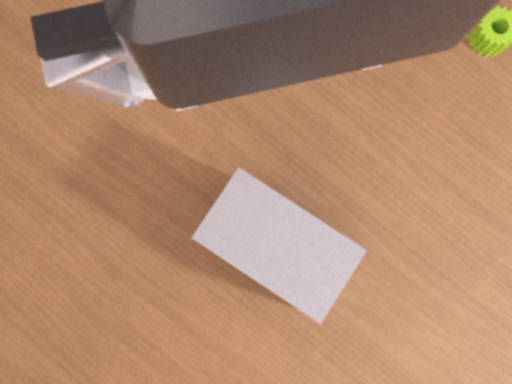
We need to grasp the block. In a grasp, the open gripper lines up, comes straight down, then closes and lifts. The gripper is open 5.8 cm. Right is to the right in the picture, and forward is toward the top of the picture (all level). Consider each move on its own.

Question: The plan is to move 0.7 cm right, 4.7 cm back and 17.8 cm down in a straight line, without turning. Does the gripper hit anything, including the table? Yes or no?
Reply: Yes

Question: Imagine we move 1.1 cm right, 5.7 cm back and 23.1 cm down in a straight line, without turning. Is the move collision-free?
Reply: No.

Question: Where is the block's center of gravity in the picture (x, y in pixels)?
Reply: (276, 245)
